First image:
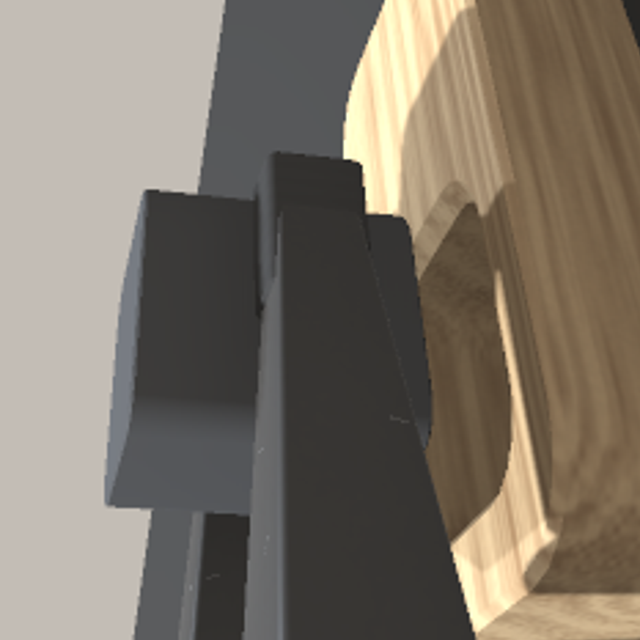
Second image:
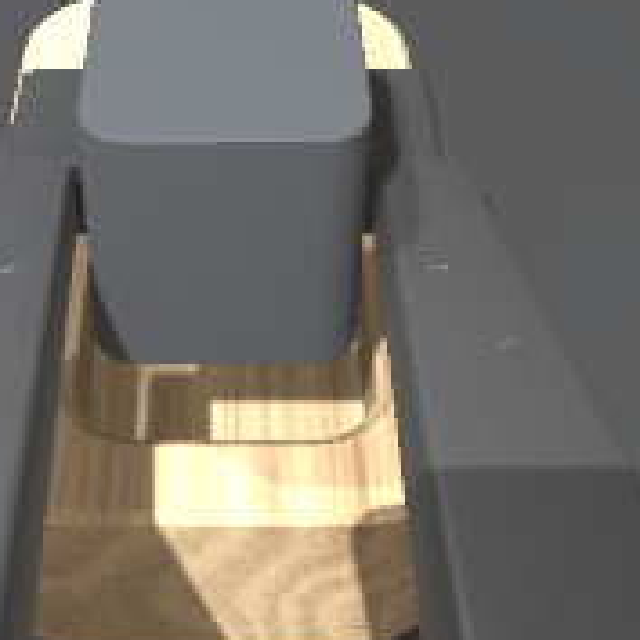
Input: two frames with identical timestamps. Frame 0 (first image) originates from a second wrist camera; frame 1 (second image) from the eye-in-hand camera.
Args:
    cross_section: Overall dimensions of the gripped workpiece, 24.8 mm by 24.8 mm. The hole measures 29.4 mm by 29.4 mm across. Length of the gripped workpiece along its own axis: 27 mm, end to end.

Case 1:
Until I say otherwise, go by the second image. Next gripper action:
It's lined up and straight, so guide it straight in.
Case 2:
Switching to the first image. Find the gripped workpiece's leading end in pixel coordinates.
(384, 367)
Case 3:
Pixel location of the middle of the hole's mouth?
(435, 371)
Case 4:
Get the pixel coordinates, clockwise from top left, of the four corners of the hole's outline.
(462, 174), (513, 456), (408, 566), (381, 313)
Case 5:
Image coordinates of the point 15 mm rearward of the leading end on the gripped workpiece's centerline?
(241, 356)
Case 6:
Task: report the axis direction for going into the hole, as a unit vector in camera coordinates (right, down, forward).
[0.98, 0.12, 0.16]
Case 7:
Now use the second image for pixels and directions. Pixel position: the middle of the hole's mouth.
(224, 305)
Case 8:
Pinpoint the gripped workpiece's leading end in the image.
(224, 266)
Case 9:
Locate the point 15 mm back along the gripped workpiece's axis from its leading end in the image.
(224, 150)
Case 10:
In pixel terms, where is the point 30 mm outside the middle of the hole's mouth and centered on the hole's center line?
(224, 69)
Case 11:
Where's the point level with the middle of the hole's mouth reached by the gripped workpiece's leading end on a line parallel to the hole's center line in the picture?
(225, 305)
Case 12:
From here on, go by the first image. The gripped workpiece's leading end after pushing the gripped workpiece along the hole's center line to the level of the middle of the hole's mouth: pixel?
(435, 371)
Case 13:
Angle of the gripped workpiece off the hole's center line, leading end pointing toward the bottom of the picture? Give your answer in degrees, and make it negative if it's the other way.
0.1
